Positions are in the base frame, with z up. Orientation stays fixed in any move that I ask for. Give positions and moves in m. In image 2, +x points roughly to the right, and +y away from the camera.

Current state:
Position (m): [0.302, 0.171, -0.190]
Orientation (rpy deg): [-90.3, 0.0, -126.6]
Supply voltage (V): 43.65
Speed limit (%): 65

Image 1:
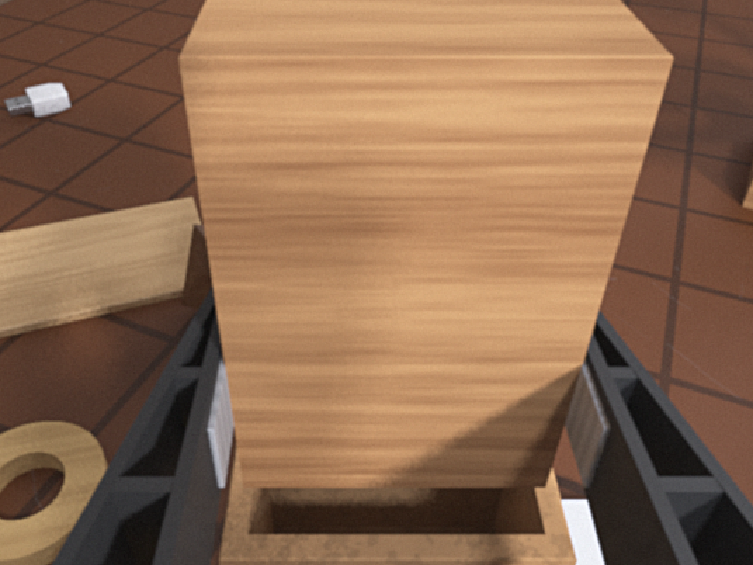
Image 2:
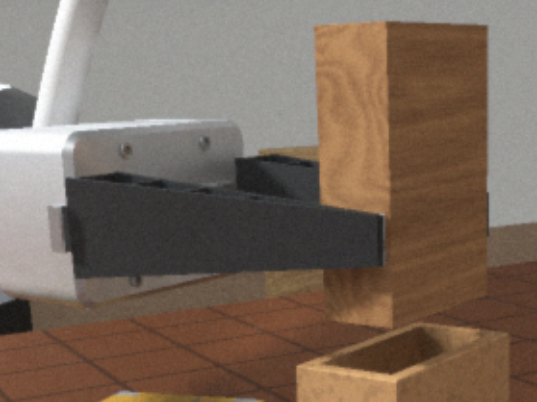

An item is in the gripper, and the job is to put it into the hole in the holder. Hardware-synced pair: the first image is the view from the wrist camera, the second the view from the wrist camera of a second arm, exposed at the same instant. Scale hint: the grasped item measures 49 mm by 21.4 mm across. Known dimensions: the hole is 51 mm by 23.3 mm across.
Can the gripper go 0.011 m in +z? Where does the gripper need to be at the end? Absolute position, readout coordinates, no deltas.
[0.302, 0.171, -0.179]
